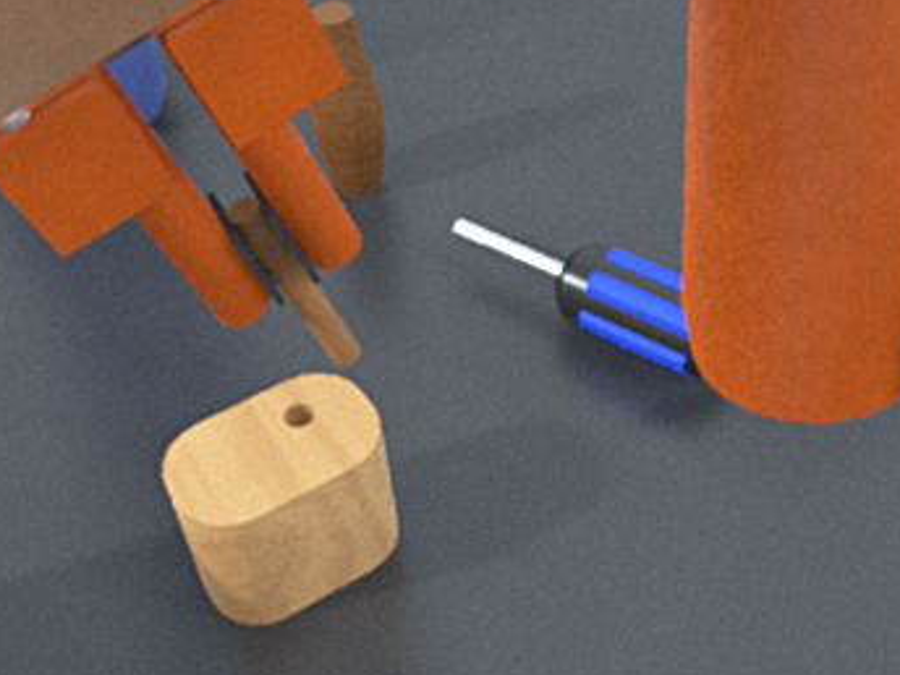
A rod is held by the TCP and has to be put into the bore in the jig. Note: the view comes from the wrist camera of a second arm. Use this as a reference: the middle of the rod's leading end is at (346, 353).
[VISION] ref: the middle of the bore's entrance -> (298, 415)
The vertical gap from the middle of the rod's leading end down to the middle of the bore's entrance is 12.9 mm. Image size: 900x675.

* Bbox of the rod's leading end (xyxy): [332, 340, 360, 365]
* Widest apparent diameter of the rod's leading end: 30 px
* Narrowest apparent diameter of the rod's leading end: 22 px
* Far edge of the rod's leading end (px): (343, 342)
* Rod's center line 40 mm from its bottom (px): (260, 232)
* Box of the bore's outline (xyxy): [282, 403, 314, 427]
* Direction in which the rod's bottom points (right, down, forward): [0.29, 0.55, 0.78]
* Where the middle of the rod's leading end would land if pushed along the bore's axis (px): (354, 394)
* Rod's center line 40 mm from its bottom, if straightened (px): (317, 202)
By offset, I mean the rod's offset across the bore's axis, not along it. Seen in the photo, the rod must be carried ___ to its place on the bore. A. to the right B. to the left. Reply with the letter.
B
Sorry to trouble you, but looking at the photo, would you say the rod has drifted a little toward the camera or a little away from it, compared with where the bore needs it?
away
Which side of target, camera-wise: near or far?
Far.
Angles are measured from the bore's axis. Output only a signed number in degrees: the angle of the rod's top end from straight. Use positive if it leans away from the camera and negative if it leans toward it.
-4
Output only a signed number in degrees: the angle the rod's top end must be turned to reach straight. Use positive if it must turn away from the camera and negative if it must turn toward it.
4
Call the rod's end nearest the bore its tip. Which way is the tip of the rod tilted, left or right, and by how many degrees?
Right, 16 degrees
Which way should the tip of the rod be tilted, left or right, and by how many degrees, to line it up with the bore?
Left, 16 degrees
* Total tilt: 17°
